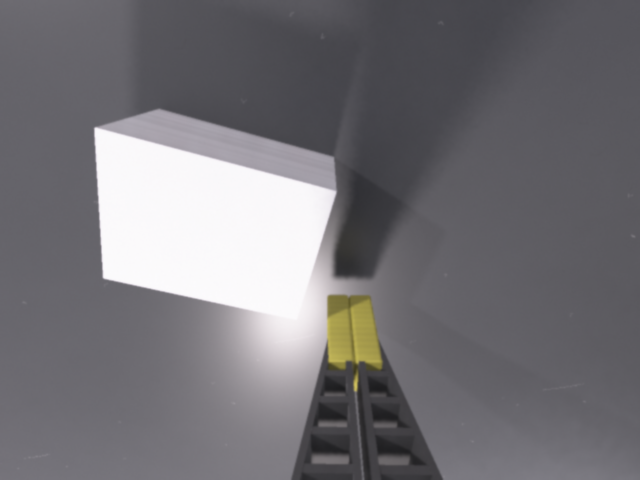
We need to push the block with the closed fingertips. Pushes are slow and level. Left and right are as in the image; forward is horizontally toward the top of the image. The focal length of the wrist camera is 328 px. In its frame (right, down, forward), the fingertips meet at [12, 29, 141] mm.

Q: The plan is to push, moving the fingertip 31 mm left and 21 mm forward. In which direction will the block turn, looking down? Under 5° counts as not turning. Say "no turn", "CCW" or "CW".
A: CW
